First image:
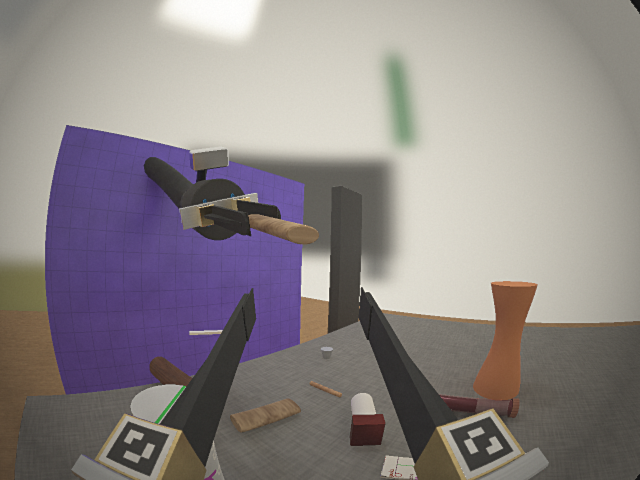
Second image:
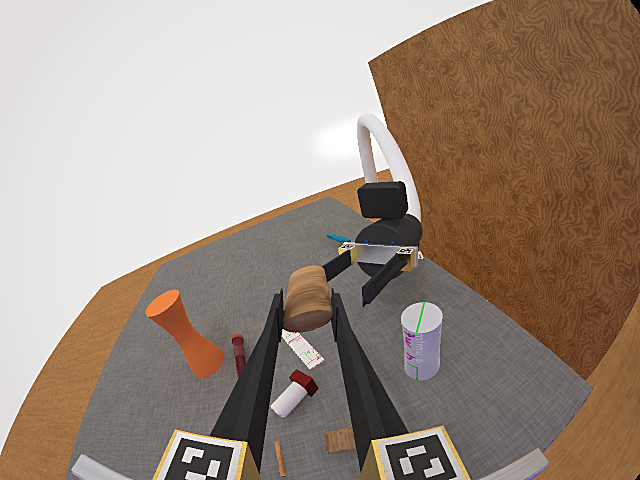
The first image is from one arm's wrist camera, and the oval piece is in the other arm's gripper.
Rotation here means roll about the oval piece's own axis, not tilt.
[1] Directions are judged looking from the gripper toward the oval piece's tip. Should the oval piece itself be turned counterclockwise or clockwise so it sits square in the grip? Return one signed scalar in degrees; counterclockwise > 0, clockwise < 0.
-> -18
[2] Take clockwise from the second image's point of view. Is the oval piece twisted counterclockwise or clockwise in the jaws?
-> counterclockwise
